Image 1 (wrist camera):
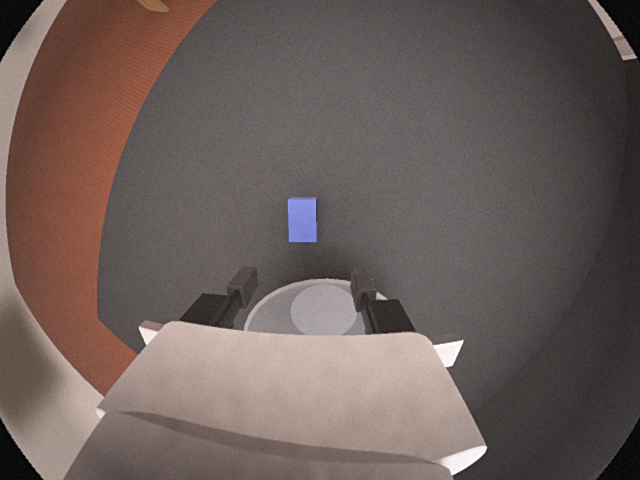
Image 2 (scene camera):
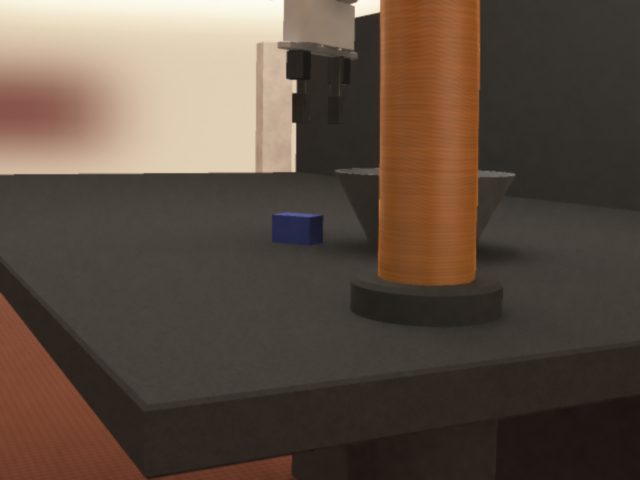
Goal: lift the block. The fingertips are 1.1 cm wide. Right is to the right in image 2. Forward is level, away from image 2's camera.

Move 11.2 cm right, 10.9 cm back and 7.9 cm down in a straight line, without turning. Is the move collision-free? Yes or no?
No
